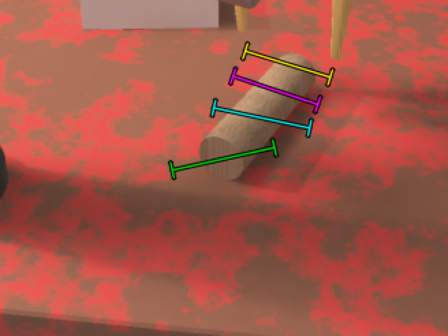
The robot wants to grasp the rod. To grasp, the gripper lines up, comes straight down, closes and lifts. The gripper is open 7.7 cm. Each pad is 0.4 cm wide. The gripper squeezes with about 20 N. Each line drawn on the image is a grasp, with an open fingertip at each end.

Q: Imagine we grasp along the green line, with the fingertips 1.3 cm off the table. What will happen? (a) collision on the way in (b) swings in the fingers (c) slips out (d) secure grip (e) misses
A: c
